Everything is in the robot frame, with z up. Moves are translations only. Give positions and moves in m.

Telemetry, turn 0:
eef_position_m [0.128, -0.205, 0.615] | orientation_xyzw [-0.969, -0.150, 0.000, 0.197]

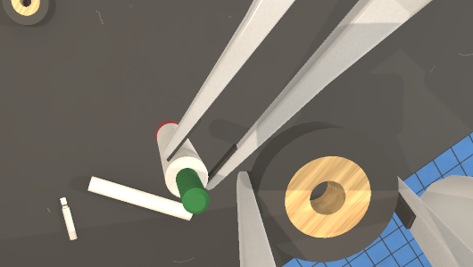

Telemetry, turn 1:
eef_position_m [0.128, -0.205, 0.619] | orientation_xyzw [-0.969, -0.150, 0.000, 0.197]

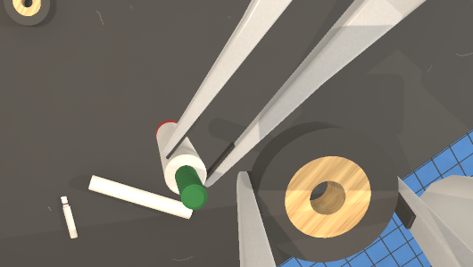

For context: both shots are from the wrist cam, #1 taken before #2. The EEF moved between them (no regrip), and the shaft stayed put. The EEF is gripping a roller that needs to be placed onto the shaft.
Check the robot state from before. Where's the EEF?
[0.128, -0.205, 0.619]
